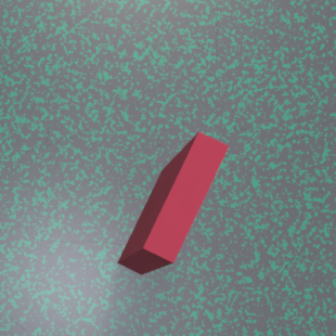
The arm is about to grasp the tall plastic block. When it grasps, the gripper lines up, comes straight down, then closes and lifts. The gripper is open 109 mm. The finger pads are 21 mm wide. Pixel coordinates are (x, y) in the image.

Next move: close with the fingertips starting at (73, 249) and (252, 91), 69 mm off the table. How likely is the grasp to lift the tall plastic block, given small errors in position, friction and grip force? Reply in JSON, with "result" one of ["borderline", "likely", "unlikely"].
{"result": "borderline"}
